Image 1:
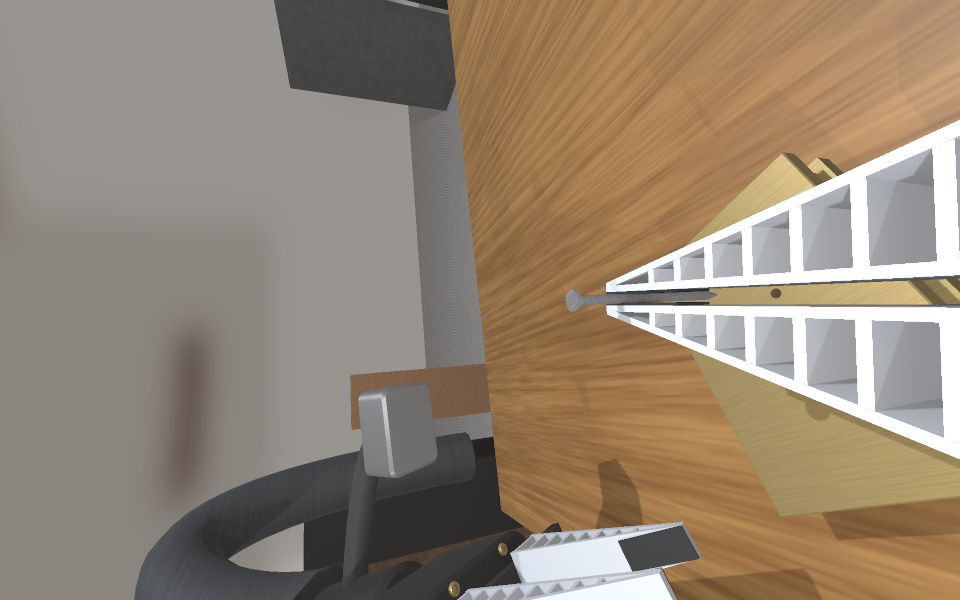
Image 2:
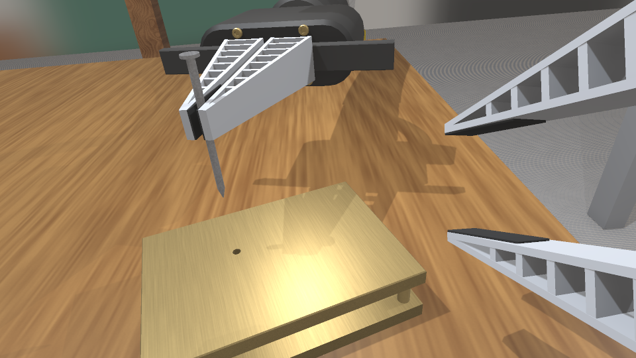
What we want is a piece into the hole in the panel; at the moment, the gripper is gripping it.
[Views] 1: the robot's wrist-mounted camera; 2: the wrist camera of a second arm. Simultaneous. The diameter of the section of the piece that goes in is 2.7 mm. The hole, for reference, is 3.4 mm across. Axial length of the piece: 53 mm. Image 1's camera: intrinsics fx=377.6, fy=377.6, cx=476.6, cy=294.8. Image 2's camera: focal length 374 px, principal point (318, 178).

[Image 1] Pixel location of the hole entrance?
(775, 293)
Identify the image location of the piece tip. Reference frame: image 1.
(716, 294)
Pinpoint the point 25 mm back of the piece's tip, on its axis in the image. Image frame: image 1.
(653, 297)
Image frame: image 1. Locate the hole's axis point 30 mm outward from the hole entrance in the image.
(710, 295)
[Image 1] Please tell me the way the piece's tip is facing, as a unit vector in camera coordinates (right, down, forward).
[0.94, -0.03, 0.33]
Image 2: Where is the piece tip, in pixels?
(223, 197)
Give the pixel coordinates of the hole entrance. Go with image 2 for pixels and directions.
(236, 251)
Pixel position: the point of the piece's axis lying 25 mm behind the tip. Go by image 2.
(209, 137)
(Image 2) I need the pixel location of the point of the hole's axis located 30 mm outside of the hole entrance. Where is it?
(221, 191)
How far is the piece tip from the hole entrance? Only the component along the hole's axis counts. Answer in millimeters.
27.4 mm
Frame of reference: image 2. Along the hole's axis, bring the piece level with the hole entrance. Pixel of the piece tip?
(236, 251)
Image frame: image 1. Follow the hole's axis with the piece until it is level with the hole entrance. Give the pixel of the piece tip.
(776, 293)
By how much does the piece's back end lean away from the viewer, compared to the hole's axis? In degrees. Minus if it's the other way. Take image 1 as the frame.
0
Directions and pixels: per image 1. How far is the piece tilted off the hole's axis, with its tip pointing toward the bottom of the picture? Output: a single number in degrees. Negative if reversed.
-1
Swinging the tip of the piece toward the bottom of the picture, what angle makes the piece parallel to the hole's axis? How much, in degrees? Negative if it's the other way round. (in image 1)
1
